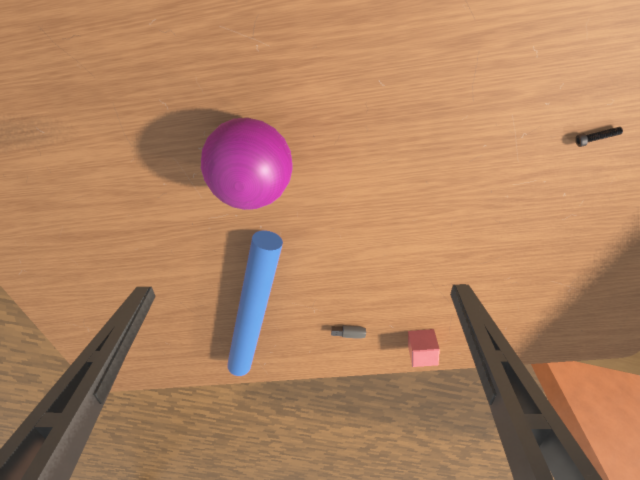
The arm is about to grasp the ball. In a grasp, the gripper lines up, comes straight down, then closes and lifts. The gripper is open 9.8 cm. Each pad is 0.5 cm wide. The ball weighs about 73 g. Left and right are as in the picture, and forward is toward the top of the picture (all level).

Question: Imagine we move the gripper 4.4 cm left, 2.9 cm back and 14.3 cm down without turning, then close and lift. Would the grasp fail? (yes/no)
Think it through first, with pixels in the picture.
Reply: Open fingertips: (176, 171) and (321, 168)
Their height above the table: 3.7 cm
Way in: clear.
The fingers overlap it by 2.4 cm from their tips.
Width at the pads: 5.8 cm
Once gripped, the pads press on it about 10° from head-on.
Weight: about 73 g
Center of mass: (247, 164), 0.1 cm horizontally from the middle of where it's gripped
The pads can hold that.
Answer: no

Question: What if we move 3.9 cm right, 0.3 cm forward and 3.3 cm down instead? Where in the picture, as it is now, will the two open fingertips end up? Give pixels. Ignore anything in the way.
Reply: (279, 226) and (531, 223)

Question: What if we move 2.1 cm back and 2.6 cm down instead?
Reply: (189, 282) and (424, 280)

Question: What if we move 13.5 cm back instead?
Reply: (218, 468) and (399, 469)

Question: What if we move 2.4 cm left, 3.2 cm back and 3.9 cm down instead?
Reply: (150, 281) and (361, 279)

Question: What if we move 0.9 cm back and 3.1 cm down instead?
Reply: (186, 253) and (427, 250)

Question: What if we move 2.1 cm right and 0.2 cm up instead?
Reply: (216, 296) and (519, 294)

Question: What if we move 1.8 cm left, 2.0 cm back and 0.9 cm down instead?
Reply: (129, 311) and (385, 310)

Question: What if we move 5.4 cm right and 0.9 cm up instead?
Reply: (315, 313) and (636, 311)
